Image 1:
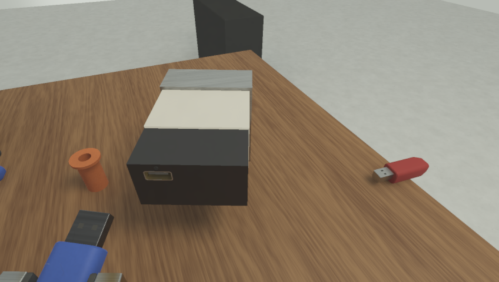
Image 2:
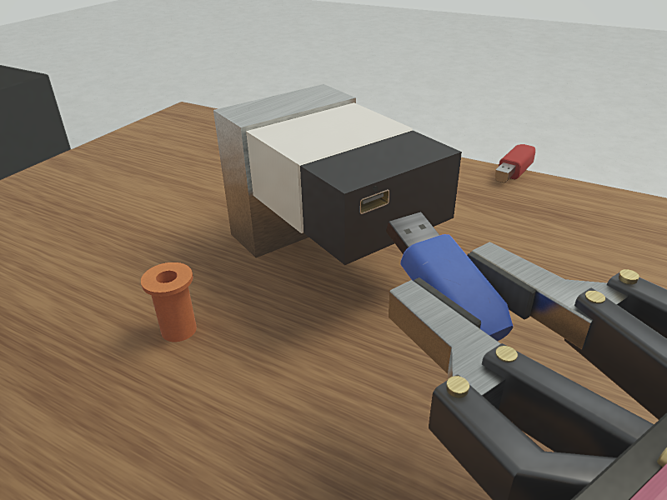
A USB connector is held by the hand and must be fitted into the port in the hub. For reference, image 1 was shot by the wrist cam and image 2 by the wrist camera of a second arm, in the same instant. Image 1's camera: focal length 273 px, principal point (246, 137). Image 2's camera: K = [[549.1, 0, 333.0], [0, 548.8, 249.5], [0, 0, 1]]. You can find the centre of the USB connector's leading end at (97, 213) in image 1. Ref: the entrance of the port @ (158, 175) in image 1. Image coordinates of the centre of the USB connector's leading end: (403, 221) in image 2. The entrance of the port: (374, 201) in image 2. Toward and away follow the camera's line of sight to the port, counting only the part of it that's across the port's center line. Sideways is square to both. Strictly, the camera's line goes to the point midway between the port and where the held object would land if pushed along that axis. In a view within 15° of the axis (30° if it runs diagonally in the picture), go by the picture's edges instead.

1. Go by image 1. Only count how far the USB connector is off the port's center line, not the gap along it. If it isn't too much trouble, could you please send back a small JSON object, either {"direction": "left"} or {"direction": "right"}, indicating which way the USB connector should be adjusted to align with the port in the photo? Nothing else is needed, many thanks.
{"direction": "right"}
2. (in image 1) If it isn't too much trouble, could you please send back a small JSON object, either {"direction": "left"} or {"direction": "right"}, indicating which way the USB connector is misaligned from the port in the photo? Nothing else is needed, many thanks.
{"direction": "left"}
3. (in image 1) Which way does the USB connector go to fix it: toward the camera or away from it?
Away from the camera, 3.3 mm.
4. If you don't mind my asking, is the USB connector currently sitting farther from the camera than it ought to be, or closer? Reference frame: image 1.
closer
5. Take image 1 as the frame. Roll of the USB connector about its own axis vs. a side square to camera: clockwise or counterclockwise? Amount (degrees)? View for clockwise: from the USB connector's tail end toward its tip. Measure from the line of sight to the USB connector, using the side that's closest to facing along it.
31° counterclockwise
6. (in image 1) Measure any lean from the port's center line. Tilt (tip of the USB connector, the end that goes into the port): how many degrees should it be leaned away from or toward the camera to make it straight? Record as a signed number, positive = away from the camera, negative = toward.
19°
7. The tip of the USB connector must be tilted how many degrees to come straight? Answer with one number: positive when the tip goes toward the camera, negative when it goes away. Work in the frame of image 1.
-19°
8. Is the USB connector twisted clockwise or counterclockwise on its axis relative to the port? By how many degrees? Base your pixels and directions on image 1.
0°
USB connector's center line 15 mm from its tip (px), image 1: (79, 255)
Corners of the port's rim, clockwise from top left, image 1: (143, 171), (170, 172), (172, 179), (146, 179)
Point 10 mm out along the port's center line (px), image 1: (152, 191)
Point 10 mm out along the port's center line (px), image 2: (392, 212)
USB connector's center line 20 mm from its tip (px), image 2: (440, 268)
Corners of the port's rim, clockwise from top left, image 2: (361, 200), (388, 190), (388, 202), (360, 213)
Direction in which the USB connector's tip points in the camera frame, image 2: [-0.46, -0.71, 0.53]
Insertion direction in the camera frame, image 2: [-0.58, -0.45, 0.68]
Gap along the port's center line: 29.6 mm
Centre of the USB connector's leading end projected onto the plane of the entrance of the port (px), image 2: (345, 185)
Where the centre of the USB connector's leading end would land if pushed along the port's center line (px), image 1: (125, 159)
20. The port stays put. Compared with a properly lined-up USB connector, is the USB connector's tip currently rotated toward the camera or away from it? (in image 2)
The tip is rotated 7° toward the camera.
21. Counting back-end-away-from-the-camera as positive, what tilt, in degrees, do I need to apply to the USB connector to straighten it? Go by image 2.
-7 degrees
